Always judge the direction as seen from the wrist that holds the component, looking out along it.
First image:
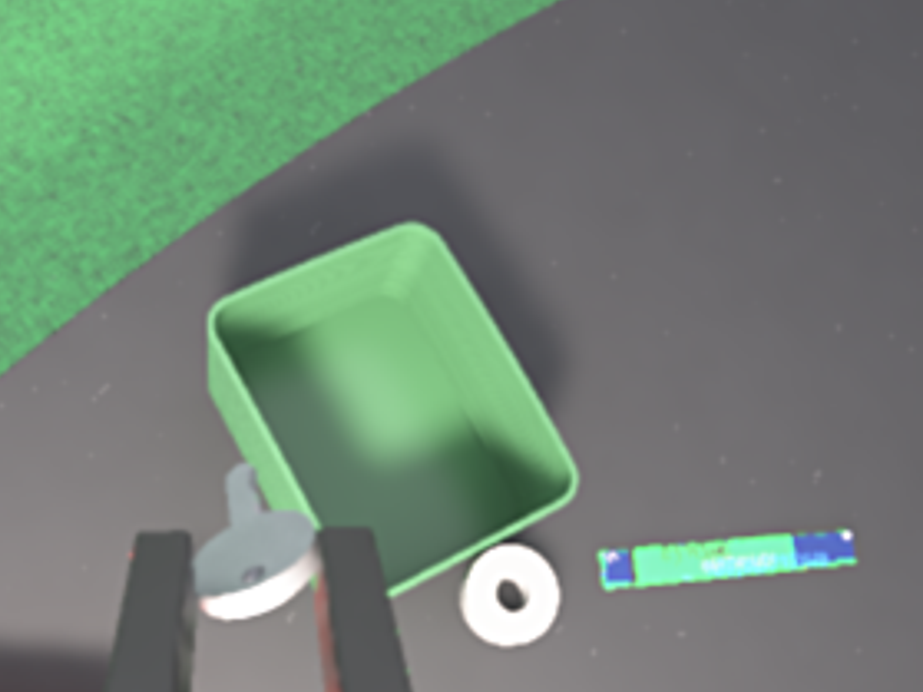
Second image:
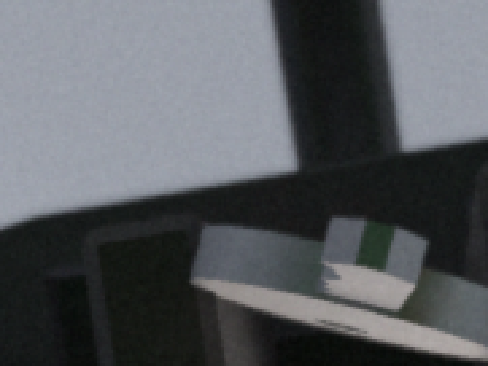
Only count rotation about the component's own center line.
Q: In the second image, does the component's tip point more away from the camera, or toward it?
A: Toward

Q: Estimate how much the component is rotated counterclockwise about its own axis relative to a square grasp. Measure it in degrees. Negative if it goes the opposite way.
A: +23

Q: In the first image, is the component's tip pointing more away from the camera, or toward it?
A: Away
